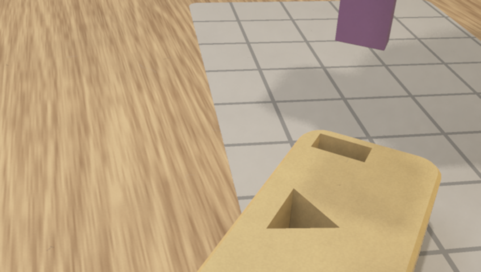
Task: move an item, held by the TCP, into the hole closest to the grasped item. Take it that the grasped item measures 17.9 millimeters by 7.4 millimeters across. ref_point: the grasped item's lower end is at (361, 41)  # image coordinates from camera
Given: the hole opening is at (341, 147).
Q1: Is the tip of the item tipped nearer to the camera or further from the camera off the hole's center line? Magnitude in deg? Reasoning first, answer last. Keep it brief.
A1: Tip at (361, 41)
10 mm back along its center line: (365, 16)
If it were straight, that would be at (366, 15)
The difference has a component of 1.0 px nearer to the camera
At about 0.98 px/mm, that's 1.0 / 0.98 = 1.0 mm
Its upper end leans asin(1.0 / 10) = 6° that way, so its tip points further from the camera
=> further, 6°
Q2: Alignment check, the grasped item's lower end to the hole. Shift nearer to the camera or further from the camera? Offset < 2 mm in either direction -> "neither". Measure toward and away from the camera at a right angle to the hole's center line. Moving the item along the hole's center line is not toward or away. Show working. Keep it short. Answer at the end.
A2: Tip at (361, 41), hole at (341, 147)
Gap along the axis ≈ 43.6 mm
Pushed straight in, it lands at (344, 142)
Its miss has a component of 5.2 px further from the camera
Scale that way ≈ 1.34 px/mm
Offset = 5.2 / 1.34 = 3.9 mm
=> nearer
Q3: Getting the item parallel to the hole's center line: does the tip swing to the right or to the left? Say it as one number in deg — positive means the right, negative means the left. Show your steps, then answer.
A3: Tip at (361, 41)
10 mm back along its center line: (365, 16)
If it were straight, that would be at (366, 15)
The difference has a component of 0.3 px to the left
At about 2.9 px/mm, that's 0.3 / 2.9 = 0.1 mm
Its upper end leans asin(0.1 / 10) = 1° that way, so its tip points to the right
=> -1
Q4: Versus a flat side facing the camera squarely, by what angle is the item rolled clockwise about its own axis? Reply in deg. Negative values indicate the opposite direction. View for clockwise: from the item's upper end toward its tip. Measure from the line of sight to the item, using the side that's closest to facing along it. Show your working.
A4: Across its tip, its midline runs from (338, 37) to (385, 46)
Square to the camera, that would run from (337, 38) to (385, 44)
So it's rolled about 9° clockwise
=> +9
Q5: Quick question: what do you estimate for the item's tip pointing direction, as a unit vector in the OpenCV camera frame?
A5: [-0.01, 0.79, 0.61]
